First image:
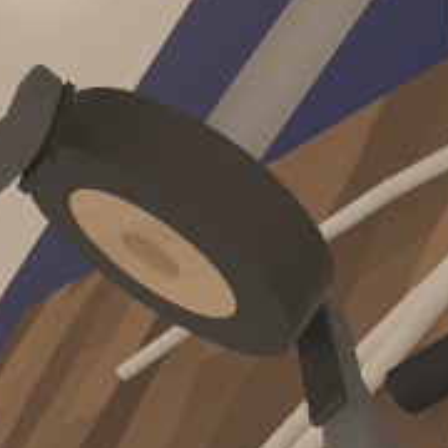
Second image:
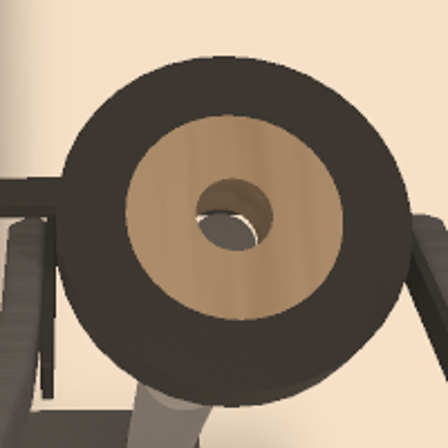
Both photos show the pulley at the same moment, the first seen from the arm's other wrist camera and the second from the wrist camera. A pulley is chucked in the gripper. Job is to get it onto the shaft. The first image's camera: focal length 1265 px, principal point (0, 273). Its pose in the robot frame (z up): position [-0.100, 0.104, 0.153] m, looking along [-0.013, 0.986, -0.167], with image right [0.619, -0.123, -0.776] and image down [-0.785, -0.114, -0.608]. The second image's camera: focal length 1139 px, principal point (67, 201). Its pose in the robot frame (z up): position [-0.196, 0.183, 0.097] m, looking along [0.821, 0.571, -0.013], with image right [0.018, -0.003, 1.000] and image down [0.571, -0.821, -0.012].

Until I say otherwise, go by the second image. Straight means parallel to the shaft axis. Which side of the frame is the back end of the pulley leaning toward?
Right
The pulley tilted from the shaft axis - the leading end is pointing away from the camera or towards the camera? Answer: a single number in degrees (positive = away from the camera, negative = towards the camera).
1
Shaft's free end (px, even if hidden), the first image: (199, 187)
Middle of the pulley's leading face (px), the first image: (196, 194)
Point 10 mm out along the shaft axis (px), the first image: (155, 250)
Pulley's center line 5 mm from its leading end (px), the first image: (173, 224)
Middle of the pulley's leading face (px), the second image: (221, 242)
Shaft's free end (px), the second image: (222, 245)
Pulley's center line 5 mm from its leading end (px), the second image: (227, 228)
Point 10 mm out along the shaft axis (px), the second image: (231, 215)
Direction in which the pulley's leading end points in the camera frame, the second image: [-0.02, 0.36, 0.93]
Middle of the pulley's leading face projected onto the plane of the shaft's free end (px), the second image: (220, 245)
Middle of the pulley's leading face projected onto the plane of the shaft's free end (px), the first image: (200, 188)
